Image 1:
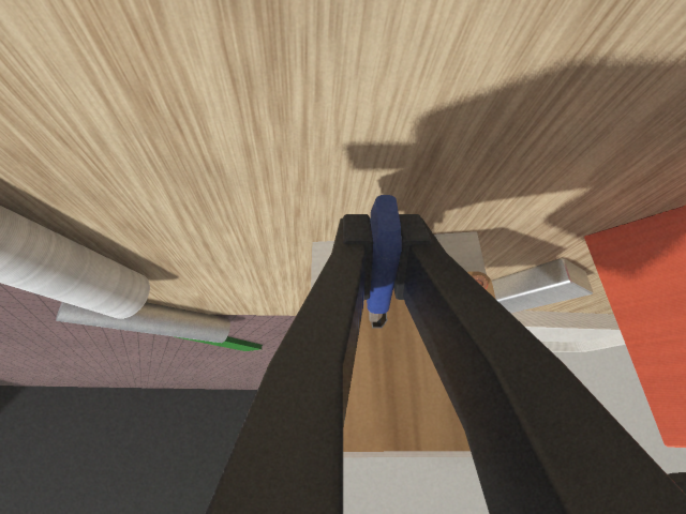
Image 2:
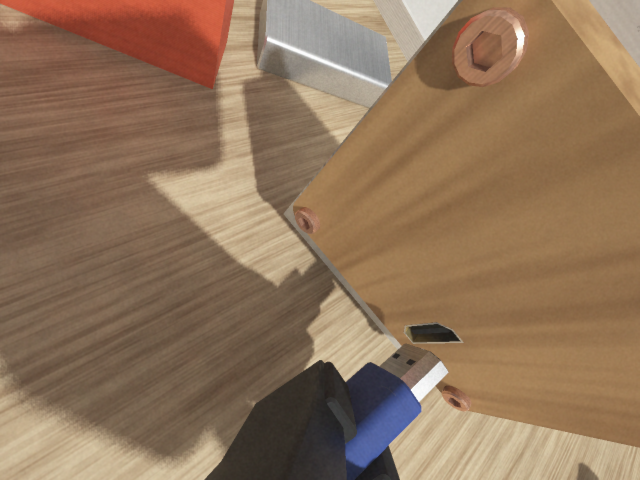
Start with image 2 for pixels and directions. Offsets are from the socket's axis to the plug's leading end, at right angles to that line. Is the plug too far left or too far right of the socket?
right
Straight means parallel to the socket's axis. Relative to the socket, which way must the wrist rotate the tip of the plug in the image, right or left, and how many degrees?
Left, 13 degrees
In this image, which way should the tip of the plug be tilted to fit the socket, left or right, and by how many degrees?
Left, 13 degrees
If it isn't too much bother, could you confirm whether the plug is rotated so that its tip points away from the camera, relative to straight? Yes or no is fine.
No
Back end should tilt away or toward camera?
toward
